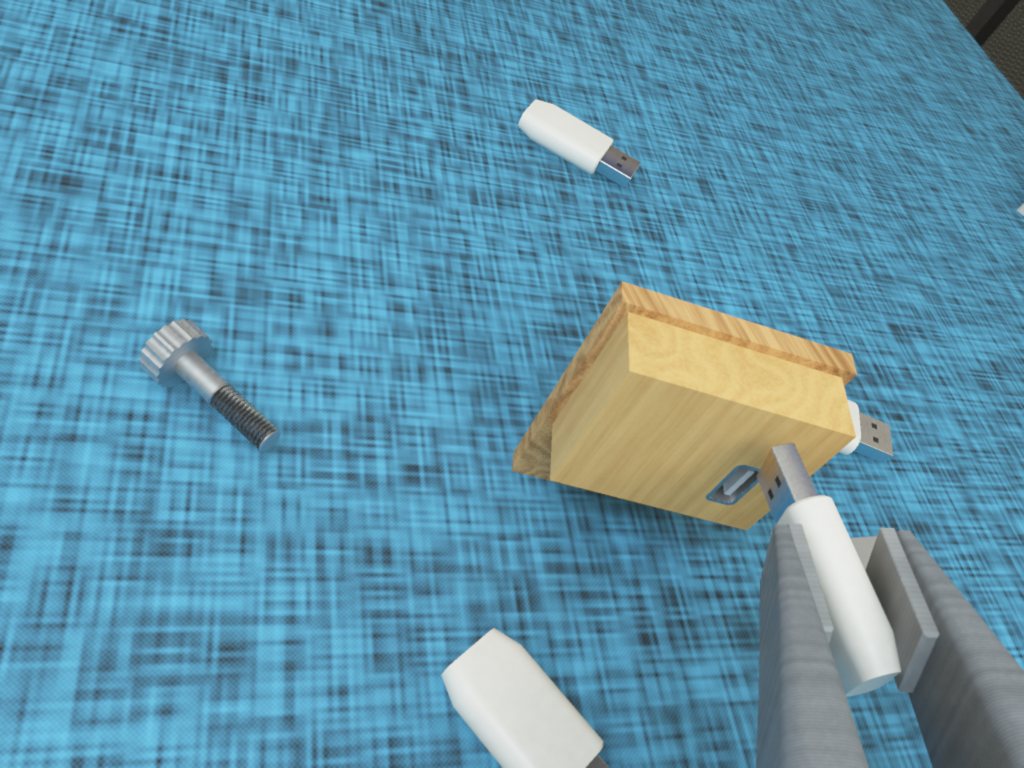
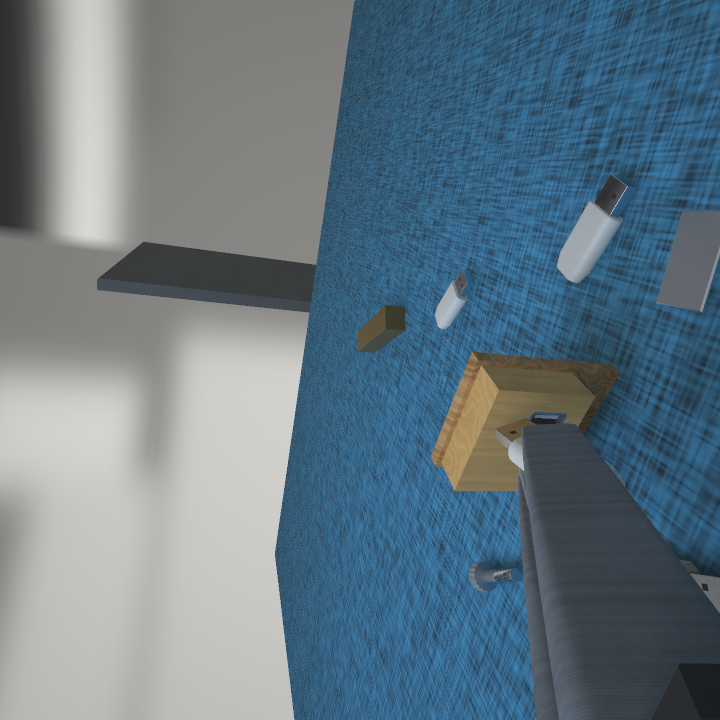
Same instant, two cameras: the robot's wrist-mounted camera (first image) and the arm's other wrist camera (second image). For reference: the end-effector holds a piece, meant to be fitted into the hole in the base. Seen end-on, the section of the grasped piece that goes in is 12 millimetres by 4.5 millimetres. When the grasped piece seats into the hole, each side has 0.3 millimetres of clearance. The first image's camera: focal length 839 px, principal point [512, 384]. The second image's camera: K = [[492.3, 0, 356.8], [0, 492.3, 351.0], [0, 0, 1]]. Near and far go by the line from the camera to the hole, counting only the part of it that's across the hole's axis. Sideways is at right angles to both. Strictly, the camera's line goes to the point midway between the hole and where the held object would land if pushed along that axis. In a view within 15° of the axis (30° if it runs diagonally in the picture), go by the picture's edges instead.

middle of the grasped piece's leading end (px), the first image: [774, 458]
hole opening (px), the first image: [735, 485]
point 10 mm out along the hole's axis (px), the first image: [740, 528]
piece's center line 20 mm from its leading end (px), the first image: [816, 557]
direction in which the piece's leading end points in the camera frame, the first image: [-0.21, -0.82, 0.53]
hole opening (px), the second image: [546, 420]
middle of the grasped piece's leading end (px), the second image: [511, 428]
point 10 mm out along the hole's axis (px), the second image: [561, 439]
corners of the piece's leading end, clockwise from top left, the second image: [494, 428], [526, 417], [527, 429], [496, 440]
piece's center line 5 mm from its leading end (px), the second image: [519, 435]
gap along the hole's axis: 4 mm
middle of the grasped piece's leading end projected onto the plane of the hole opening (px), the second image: [506, 421]
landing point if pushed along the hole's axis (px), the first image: [771, 443]
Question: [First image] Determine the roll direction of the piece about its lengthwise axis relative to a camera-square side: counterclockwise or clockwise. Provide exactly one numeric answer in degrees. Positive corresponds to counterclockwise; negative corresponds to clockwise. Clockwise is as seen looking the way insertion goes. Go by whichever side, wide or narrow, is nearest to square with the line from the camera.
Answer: -24
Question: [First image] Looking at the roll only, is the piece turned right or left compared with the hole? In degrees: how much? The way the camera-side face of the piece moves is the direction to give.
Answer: 20 degrees left
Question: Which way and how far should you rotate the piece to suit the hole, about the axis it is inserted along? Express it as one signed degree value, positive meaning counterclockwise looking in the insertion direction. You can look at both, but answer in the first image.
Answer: -20°
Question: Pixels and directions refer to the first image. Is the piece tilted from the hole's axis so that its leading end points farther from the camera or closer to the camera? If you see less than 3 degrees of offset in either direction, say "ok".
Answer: closer
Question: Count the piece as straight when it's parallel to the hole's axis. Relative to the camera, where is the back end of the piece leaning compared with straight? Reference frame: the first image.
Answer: Away from the camera
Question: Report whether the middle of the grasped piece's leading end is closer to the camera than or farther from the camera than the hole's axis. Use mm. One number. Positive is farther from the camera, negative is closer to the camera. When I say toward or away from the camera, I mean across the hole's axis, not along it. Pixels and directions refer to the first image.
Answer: -13
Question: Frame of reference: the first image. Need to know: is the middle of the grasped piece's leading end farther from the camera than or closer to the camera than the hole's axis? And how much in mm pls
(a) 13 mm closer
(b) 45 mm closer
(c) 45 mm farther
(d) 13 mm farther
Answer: a
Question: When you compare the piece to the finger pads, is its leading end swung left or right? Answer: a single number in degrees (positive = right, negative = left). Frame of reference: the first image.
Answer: -16
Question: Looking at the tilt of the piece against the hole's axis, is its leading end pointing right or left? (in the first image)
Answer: left
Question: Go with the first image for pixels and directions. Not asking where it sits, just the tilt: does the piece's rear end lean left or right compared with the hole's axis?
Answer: right
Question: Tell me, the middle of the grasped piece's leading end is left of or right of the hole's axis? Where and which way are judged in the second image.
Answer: left
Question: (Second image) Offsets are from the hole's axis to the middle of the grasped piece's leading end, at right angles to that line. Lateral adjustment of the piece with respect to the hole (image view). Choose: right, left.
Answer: Right
